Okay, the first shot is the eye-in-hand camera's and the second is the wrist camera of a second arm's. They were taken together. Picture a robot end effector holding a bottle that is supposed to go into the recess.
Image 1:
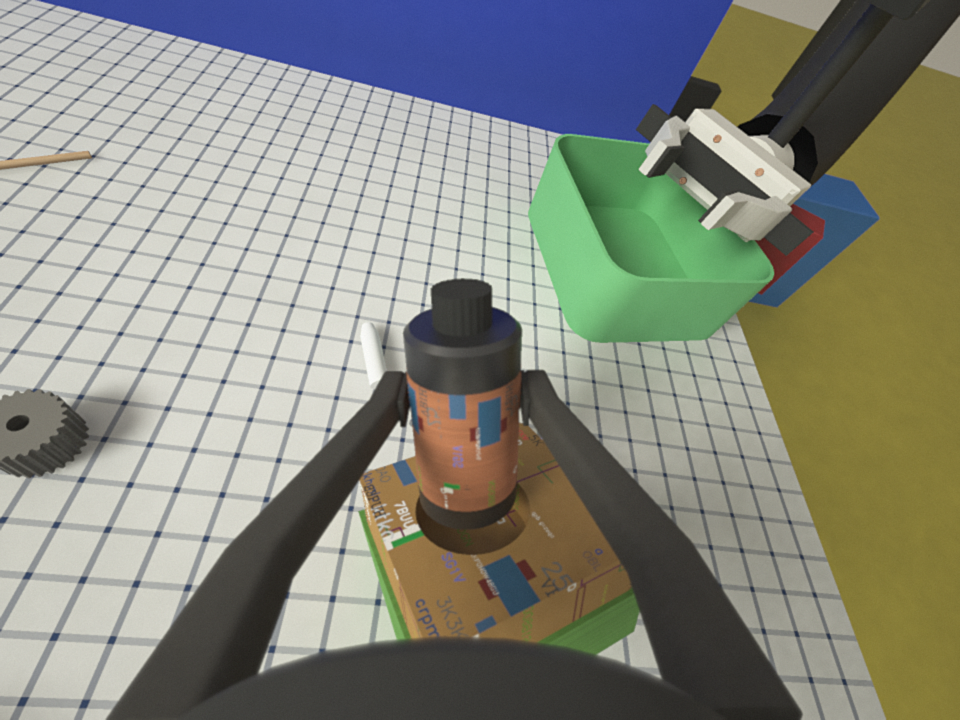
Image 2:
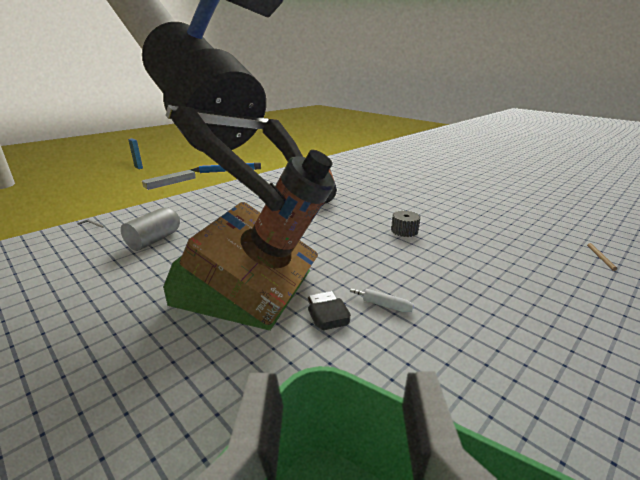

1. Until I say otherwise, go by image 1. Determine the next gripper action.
It's lined up and straight, so slide it straight in.
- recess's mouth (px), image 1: [472, 506]
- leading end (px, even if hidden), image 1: [468, 494]
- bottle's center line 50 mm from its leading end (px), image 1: [464, 389]
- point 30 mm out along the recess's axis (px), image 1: [471, 448]
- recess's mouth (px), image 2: [266, 247]
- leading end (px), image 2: [271, 241]
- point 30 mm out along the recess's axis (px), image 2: [281, 222]
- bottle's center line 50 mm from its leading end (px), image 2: [297, 197]
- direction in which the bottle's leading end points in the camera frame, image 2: [-0.48, 0.69, 0.54]
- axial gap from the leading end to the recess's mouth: 6.6 mm
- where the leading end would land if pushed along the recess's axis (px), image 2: [268, 247]
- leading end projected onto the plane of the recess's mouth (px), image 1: [468, 506]
